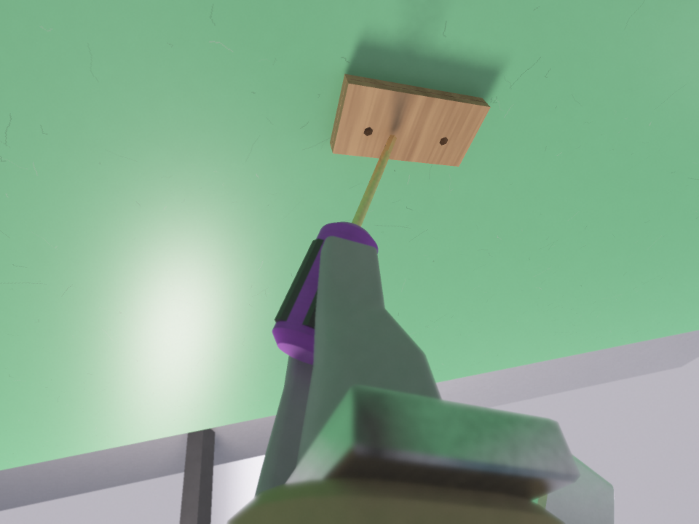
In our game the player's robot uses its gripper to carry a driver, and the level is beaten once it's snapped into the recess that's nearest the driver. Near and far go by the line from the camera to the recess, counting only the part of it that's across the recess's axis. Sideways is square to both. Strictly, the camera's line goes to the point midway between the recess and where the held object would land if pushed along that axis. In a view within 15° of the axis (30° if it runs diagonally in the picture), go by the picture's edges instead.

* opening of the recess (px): (368,131)
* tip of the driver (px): (392,137)
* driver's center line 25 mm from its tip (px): (375,180)
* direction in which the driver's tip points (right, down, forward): [0.33, -0.81, 0.49]
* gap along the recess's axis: 1.8 mm
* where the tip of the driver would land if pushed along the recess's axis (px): (391,135)
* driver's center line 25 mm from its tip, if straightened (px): (410,174)
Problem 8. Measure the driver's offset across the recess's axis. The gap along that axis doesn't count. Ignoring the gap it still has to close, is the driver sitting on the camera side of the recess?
No
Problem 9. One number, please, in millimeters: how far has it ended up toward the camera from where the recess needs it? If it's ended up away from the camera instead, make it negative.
-6.8 mm
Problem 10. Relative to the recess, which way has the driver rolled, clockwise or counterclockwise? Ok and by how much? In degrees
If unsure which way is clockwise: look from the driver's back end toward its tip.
Can't tell exactly from this view: somewhere between 29° clockwise and 1° counterclockwise. A closer look or another angle would help.
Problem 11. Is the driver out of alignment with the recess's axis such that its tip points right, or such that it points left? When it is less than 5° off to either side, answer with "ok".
right
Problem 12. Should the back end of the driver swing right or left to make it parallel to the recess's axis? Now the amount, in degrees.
30° right
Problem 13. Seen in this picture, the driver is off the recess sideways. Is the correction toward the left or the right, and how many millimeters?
Toward the left, 7.9 mm
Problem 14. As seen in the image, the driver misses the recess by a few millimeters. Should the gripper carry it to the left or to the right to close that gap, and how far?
To the left, 7.9 mm
